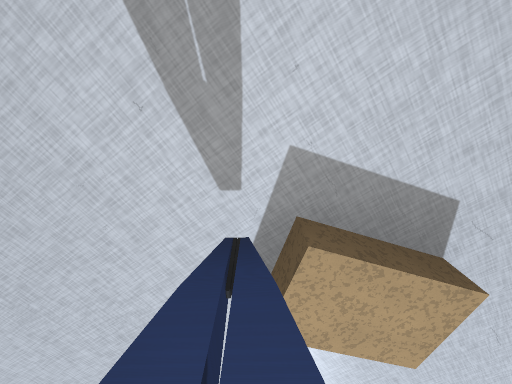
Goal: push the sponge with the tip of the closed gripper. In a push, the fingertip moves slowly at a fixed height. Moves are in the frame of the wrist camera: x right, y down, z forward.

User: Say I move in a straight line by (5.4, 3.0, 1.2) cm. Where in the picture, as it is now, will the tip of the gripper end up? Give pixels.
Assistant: (335, 288)

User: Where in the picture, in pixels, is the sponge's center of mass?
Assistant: (358, 295)

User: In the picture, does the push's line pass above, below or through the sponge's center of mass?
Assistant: Through it

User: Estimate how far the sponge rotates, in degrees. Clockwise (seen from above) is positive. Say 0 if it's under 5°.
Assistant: 0
